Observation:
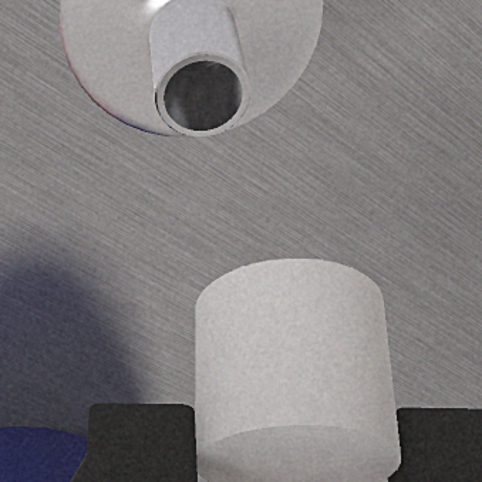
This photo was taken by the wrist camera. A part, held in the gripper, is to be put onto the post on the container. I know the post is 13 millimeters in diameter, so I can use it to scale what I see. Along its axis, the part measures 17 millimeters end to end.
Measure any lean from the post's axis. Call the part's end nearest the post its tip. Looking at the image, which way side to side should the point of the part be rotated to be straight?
Left
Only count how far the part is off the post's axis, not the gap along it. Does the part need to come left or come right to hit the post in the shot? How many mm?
Left, 5 mm
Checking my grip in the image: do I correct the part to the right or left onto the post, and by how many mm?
Left, 5 mm
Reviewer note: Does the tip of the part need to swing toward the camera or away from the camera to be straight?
The tip needs to swing 15° away from the camera.
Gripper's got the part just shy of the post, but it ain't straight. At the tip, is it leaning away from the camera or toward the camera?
Toward
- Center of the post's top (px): [203, 96]
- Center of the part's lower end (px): [287, 307]
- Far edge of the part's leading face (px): [296, 350]
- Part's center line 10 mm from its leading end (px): [292, 397]
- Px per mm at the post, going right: 7.5
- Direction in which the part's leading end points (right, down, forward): [0.03, -0.88, 0.48]
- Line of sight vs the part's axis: 60 deg
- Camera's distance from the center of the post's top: 12.9 cm
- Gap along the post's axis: 43 mm
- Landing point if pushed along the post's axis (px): [239, 85]
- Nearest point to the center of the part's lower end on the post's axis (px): [239, 319]
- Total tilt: 17 deg
